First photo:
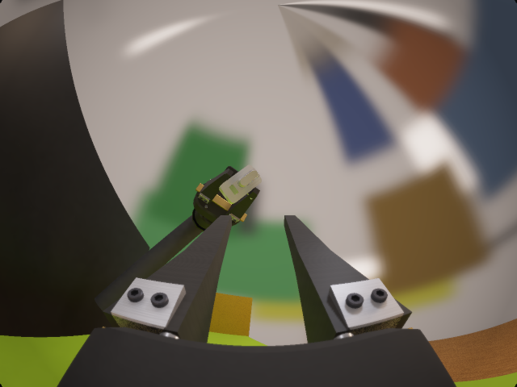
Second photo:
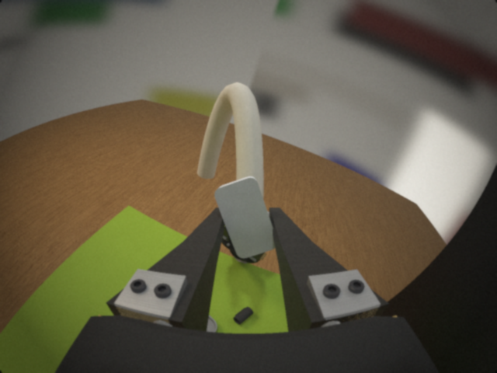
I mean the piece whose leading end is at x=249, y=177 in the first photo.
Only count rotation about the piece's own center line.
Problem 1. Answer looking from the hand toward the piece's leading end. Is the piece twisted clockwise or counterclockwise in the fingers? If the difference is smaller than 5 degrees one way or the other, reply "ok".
Counterclockwise
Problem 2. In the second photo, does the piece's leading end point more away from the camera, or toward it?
Away
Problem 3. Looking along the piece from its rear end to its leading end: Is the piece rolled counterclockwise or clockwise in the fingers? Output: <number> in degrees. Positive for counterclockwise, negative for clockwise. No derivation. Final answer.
18.9
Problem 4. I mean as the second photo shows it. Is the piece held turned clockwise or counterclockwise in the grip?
Counterclockwise
